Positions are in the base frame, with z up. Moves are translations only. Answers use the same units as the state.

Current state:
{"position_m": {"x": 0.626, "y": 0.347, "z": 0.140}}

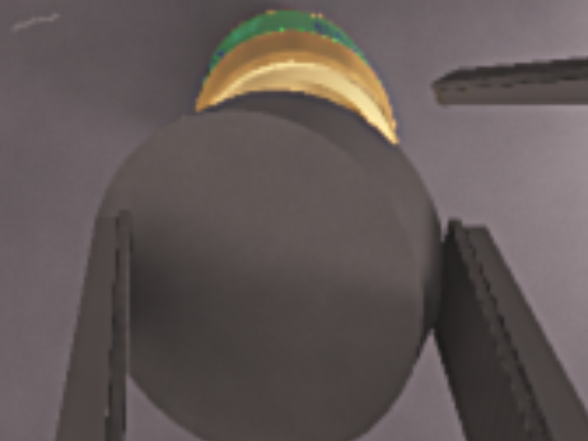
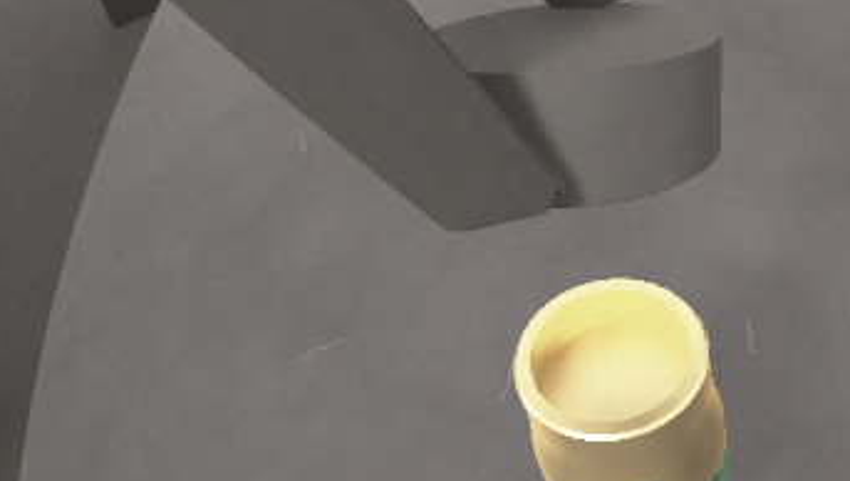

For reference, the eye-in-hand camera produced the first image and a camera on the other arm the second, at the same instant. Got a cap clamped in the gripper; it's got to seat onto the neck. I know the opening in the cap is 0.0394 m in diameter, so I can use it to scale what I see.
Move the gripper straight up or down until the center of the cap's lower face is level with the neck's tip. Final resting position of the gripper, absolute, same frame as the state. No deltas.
{"x": 0.626, "y": 0.347, "z": 0.093}
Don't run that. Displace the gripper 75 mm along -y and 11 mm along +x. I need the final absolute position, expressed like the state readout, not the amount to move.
{"x": 0.637, "y": 0.272, "z": 0.140}
